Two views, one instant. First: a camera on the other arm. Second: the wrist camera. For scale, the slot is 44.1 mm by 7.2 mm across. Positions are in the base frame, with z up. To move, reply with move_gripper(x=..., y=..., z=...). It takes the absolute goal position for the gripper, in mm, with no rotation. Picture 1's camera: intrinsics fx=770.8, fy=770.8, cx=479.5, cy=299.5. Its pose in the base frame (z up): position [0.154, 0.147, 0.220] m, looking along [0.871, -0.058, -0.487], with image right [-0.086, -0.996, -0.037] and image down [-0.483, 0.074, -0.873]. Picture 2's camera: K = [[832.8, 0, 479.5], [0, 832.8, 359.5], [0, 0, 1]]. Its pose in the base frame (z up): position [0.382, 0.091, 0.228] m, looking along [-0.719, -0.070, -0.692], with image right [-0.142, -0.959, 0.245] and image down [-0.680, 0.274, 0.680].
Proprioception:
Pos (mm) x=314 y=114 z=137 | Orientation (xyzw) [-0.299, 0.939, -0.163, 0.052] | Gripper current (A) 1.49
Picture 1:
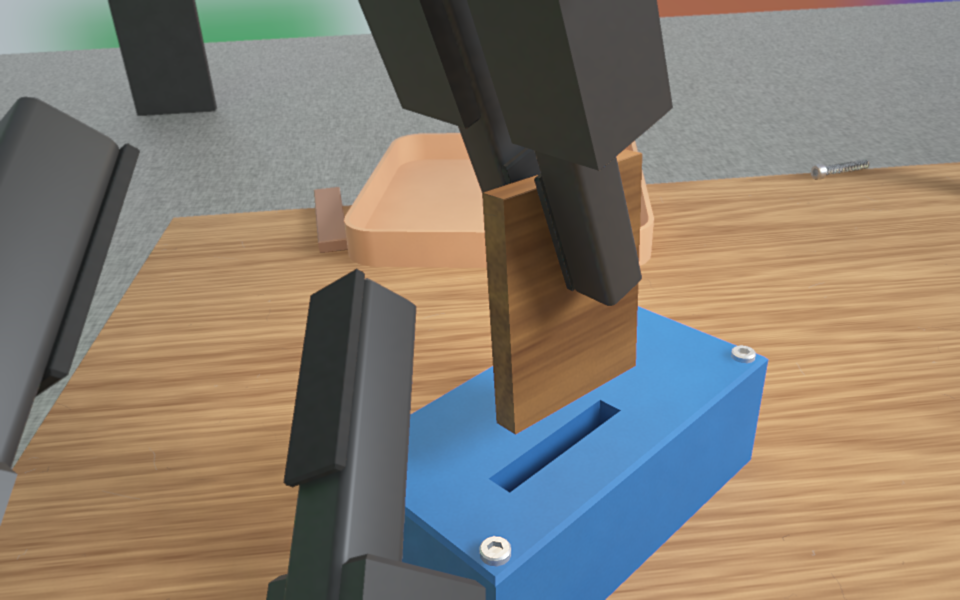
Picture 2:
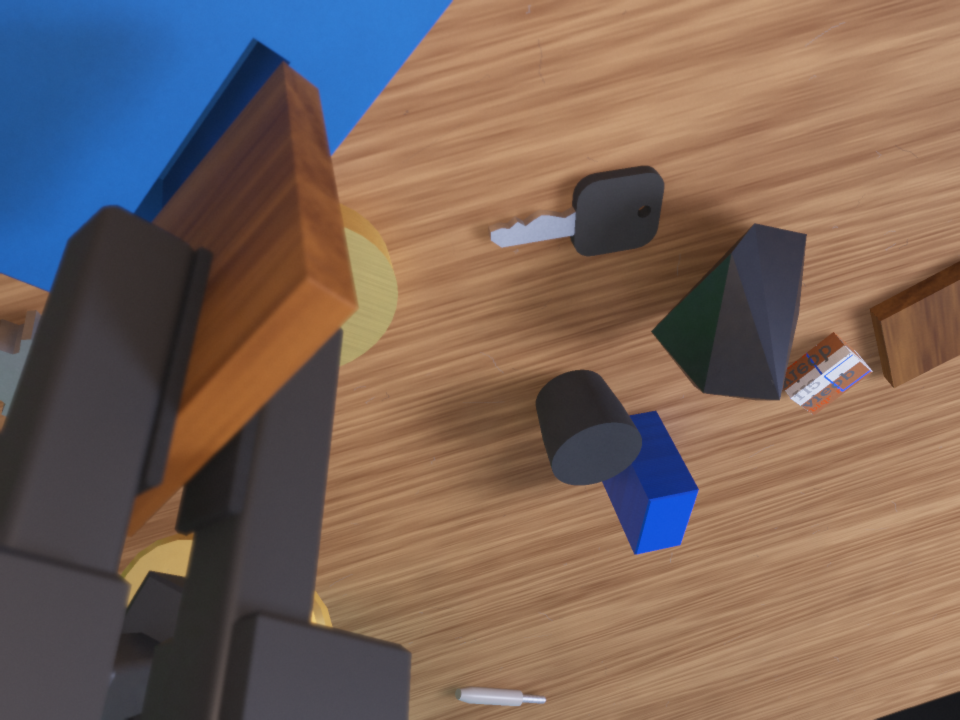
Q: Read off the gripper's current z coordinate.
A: 137
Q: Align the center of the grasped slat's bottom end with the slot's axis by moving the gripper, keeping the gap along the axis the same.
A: move_gripper(x=312, y=117, z=137)
